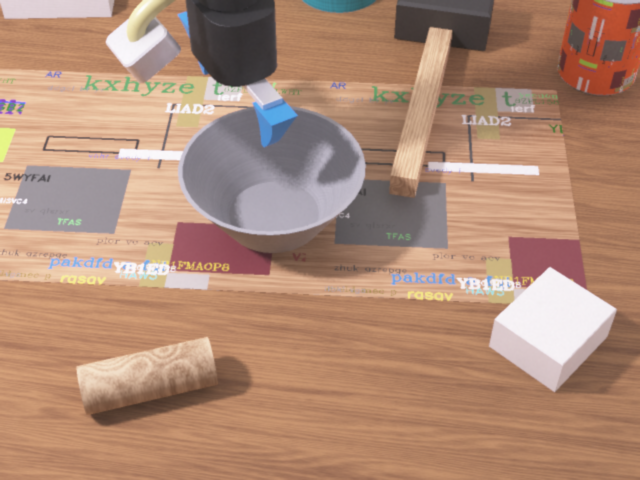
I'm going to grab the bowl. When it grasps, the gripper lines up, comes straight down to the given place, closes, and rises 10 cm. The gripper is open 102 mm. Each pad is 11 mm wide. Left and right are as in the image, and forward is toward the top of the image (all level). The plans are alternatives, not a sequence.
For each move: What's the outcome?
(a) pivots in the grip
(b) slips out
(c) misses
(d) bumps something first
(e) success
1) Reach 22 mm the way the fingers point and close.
a
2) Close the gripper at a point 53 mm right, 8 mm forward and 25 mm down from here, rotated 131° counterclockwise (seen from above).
a
